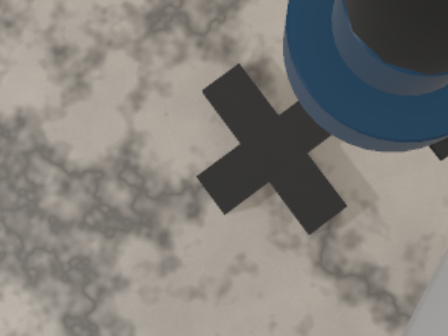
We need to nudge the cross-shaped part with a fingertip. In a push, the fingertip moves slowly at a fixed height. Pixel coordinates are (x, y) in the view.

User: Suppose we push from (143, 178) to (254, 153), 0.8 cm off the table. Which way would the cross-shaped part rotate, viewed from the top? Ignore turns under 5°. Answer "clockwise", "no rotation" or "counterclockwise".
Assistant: counterclockwise
